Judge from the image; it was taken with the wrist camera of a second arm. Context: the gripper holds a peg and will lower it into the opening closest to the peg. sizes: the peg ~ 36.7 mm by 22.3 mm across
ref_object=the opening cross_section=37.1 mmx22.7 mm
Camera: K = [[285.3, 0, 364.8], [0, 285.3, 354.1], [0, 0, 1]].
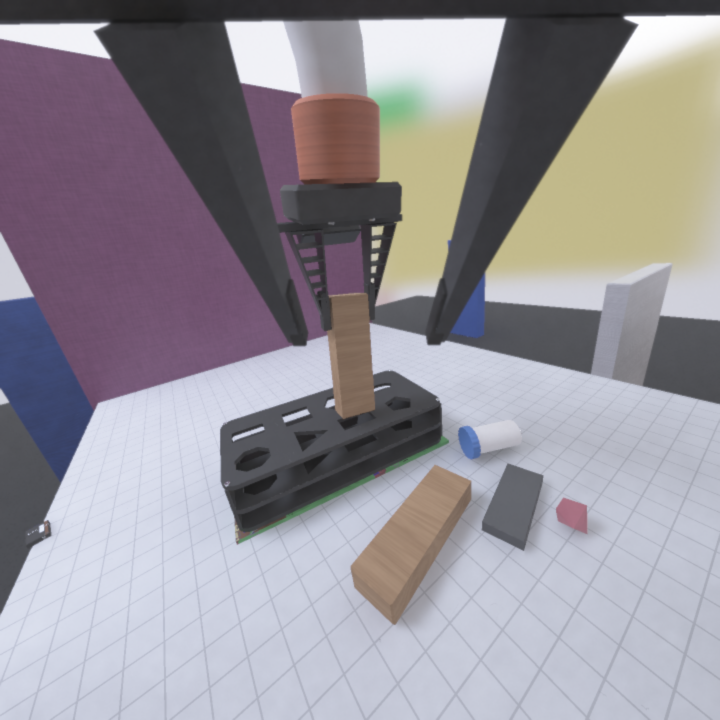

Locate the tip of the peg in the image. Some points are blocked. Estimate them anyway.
(355, 410)
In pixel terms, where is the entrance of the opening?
(356, 419)
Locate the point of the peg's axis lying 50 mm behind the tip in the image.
(351, 366)
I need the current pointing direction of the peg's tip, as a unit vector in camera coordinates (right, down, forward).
[0.07, 0.96, 0.26]
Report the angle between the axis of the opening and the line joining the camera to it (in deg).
57°
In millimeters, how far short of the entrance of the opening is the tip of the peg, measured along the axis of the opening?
10.2 mm
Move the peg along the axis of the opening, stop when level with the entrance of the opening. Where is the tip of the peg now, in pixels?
(356, 419)
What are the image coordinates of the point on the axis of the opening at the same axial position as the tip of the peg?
(355, 410)
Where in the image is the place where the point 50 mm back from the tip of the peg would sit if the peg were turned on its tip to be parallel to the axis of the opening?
(348, 368)
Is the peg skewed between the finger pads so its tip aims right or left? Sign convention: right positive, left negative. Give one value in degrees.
-5
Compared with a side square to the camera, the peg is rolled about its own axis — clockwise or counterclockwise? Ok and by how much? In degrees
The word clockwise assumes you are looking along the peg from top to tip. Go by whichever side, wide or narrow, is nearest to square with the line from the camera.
counterclockwise, 22°
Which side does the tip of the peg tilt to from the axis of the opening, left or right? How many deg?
left, 3°
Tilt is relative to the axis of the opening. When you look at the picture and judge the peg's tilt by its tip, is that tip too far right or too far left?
The tip is too far left.
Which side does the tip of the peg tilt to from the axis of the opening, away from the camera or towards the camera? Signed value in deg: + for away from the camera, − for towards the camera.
-5
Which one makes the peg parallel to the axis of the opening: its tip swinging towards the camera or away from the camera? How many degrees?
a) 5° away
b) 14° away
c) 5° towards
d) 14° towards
a
